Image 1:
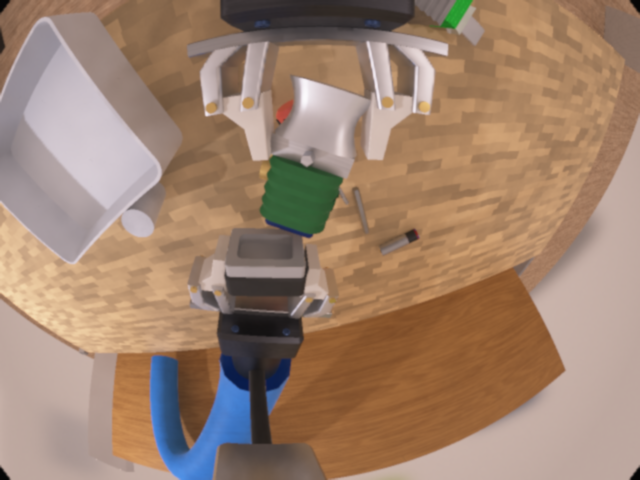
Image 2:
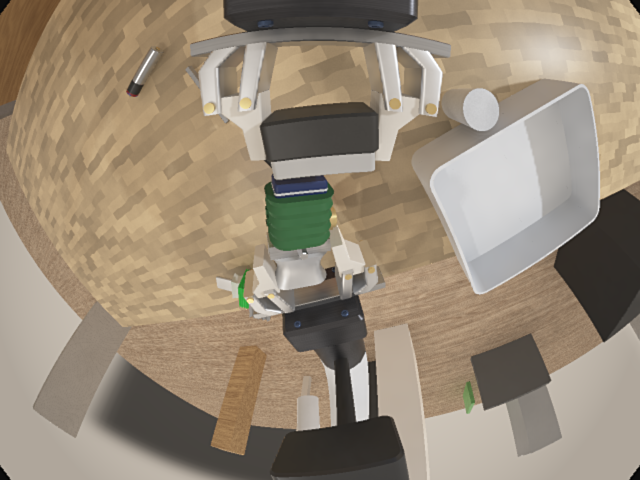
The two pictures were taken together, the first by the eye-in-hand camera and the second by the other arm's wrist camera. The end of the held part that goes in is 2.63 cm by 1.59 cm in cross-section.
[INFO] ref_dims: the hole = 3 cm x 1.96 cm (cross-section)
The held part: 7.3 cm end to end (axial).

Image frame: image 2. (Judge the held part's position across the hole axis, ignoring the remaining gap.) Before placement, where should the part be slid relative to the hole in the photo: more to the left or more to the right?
It should be slid more to the right.
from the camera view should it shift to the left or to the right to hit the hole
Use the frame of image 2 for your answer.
to the right
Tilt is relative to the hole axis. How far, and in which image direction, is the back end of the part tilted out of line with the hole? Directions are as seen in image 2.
8.7° to the left
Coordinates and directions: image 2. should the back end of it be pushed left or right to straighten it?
right
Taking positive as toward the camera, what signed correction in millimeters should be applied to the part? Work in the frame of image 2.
+9.0 mm
